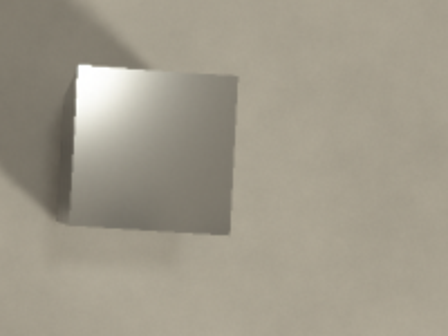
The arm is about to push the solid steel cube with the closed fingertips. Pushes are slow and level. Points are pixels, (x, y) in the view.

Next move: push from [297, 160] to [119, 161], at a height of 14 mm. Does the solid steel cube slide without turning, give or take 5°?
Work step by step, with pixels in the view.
In the view, it goes mostly left.
The center of mass is at [136, 157]. Projected to the push's height, it's at [129, 160].
The push's line passes through the center of mass.
Pushing left, through the center of mass, slides it with almost no turn.
Answer: Yes
